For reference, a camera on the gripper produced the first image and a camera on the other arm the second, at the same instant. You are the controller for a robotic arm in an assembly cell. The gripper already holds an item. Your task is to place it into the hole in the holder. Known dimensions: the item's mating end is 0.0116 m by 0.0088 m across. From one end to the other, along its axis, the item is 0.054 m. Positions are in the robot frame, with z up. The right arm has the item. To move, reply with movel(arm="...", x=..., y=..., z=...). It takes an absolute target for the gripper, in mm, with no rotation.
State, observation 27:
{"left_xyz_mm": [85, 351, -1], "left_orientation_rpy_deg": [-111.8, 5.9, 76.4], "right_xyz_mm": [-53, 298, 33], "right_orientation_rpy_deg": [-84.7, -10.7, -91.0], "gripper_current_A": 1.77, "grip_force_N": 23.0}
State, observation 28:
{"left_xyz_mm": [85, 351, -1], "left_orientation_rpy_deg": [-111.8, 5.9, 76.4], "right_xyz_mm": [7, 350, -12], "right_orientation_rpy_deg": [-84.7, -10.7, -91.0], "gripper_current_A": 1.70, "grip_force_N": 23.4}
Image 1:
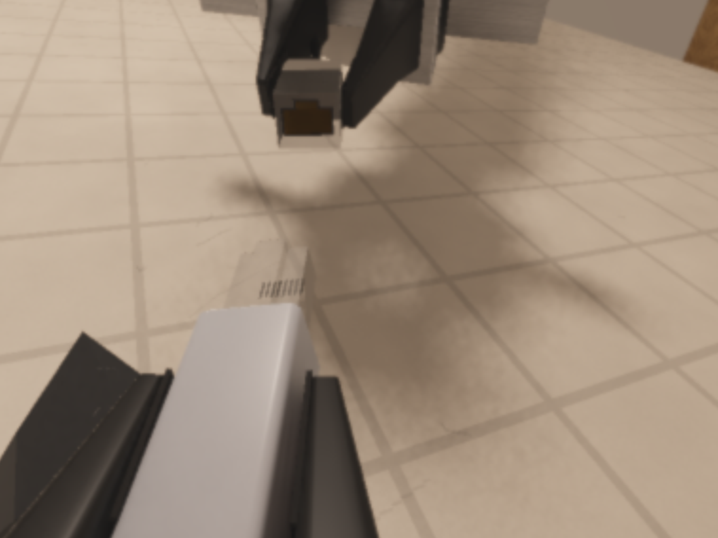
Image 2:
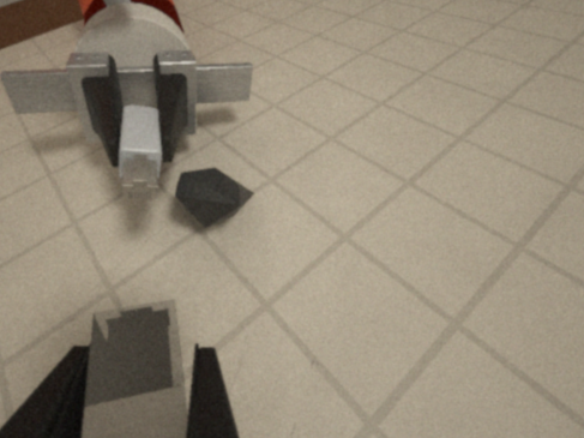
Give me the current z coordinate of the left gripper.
-1 mm

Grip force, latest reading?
23.4 N
